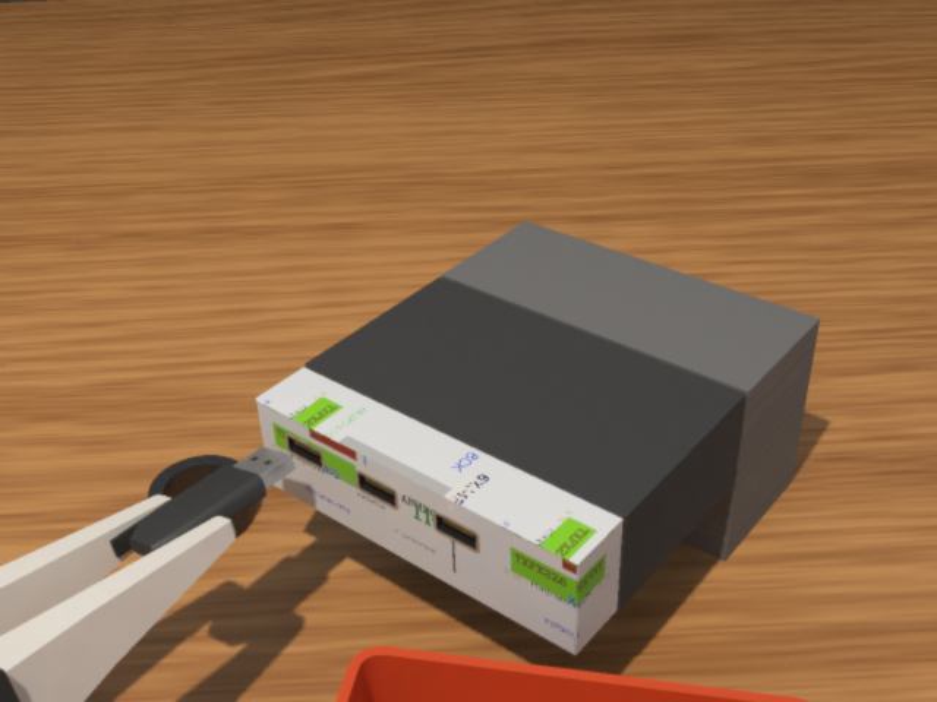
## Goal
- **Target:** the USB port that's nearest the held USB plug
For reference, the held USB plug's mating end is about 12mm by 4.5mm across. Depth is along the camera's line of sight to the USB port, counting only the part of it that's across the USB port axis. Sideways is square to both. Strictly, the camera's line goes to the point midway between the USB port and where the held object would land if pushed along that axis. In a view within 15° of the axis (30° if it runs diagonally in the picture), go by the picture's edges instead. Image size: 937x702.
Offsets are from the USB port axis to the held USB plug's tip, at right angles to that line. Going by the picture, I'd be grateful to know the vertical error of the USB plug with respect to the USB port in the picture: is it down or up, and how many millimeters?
Up, 2.7 mm

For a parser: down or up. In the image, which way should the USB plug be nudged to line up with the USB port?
down

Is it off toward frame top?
Yes

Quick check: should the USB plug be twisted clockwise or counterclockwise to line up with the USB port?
clockwise

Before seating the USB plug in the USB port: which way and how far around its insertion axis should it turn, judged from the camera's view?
clockwise 13°

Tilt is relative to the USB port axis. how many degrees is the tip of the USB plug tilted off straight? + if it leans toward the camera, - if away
-2°

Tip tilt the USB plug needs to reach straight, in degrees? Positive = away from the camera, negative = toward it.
-2°

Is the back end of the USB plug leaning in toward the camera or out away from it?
toward
